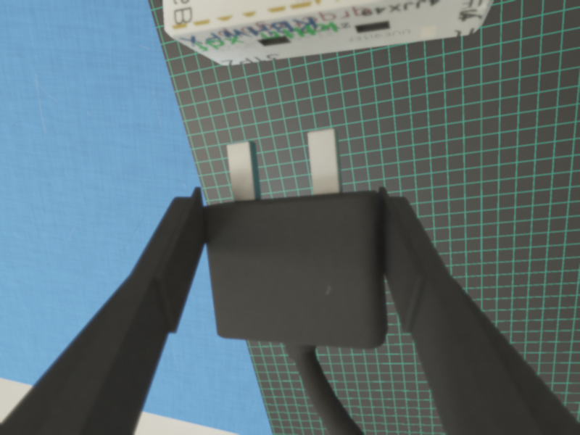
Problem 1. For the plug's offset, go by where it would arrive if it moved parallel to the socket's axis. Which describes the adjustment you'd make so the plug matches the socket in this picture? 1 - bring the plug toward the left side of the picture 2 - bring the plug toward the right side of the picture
2
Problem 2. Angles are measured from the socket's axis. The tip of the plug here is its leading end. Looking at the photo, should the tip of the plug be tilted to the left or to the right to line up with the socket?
To the right.
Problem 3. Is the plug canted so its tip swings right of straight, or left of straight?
Left
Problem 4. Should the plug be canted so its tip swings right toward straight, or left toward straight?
Right
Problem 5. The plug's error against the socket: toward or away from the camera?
Away
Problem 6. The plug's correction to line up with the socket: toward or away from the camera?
Toward
